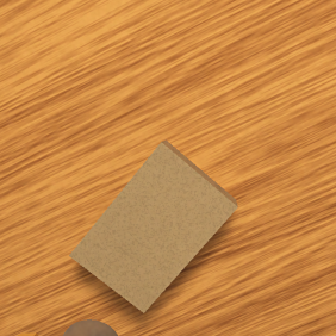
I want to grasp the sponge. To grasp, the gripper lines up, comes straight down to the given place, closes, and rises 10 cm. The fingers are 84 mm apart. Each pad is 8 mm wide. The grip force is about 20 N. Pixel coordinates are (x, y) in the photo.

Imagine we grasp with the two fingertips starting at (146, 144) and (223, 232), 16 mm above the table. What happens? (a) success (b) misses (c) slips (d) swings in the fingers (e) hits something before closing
a
